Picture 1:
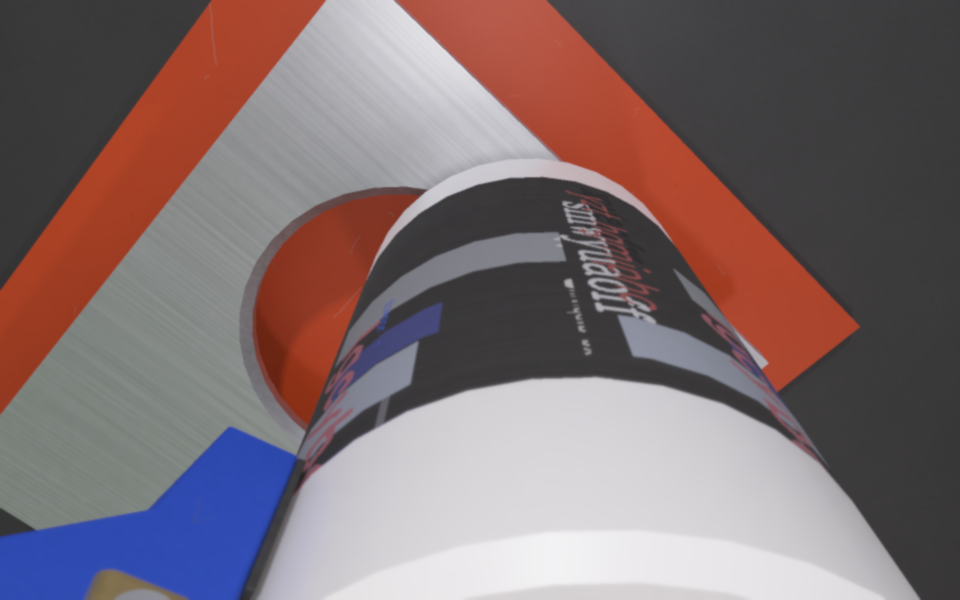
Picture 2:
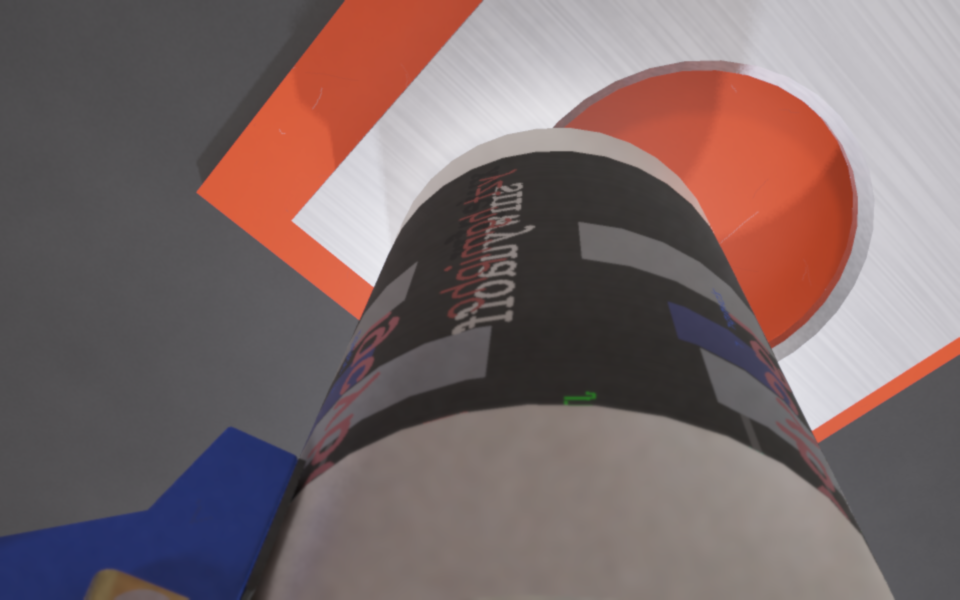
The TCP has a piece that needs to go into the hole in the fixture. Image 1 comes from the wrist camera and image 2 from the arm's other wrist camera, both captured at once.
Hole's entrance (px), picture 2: (683, 245)
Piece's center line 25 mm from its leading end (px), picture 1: (531, 374)
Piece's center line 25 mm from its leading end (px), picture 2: (552, 353)
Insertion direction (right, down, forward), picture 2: [0.07, -0.49, 0.87]
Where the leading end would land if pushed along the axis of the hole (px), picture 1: (524, 310)
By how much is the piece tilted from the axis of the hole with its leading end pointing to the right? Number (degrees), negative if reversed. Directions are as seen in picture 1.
-0.4
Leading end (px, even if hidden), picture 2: (551, 282)
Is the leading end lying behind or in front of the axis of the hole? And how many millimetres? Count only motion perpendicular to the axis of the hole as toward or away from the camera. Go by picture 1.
10 mm in front
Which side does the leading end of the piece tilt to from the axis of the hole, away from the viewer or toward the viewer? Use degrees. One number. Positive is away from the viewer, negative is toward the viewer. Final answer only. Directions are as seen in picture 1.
-0.3
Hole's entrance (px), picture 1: (404, 347)
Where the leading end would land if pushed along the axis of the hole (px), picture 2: (551, 281)
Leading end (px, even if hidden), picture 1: (524, 311)
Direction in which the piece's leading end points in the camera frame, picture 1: [0.01, -0.40, 0.92]
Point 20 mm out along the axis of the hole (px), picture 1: (391, 399)
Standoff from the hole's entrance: 0 mm
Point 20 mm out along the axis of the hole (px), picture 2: (704, 297)
